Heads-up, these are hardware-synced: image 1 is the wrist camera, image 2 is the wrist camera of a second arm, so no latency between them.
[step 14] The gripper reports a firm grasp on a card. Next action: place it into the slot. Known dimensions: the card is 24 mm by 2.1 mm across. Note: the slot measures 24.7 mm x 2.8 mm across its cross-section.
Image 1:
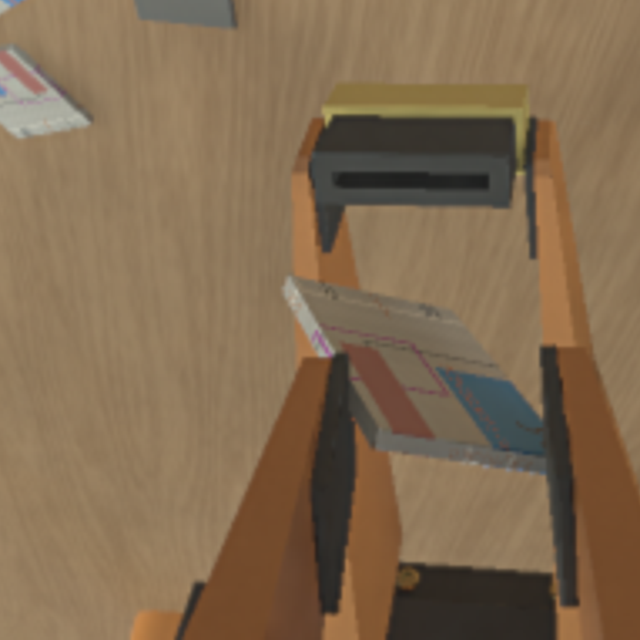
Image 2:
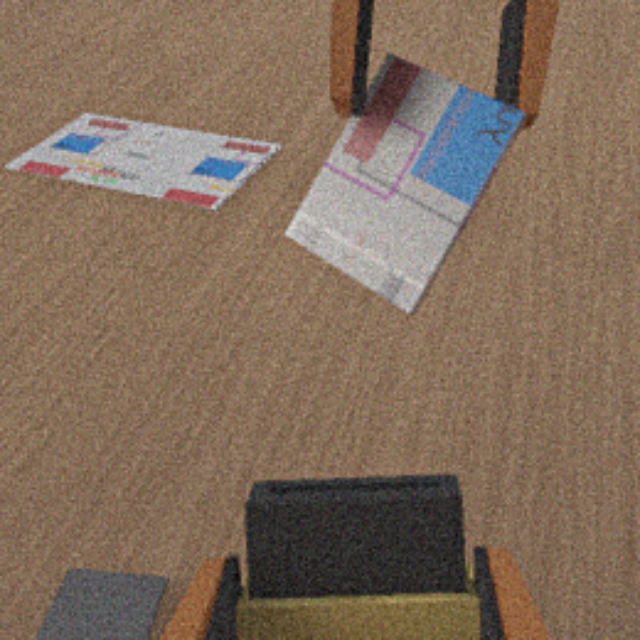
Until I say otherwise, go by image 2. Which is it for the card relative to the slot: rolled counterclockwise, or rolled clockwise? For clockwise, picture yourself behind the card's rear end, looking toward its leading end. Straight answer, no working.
clockwise
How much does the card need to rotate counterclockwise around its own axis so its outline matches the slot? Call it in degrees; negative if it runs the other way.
27
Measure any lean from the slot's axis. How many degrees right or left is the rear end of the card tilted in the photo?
32° right.
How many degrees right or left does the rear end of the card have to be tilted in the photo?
32° left.
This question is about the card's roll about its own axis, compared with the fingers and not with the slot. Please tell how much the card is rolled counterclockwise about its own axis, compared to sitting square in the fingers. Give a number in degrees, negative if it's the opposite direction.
-27
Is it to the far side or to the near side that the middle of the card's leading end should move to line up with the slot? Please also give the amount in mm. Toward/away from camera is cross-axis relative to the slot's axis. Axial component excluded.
far side, 0.2 mm
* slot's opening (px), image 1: x=409, y=180
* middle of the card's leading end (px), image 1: x=369, y=299
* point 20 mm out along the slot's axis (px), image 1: x=384, y=250
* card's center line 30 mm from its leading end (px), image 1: x=470, y=443
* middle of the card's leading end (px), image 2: x=346, y=273
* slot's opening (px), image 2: x=354, y=487
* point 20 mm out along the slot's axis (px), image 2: x=348, y=350
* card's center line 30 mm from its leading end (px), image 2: x=448, y=95
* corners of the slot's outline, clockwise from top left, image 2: x=271, y=486, x=438, y=480, x=439, y=487, x=268, y=493
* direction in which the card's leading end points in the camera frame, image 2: [-0.50, 0.87, -0.01]
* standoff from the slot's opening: 31.2 mm
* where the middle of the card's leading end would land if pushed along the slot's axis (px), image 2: x=355, y=487
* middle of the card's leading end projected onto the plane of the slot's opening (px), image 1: x=411, y=181
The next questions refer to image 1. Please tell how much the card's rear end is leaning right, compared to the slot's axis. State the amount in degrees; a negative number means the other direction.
29
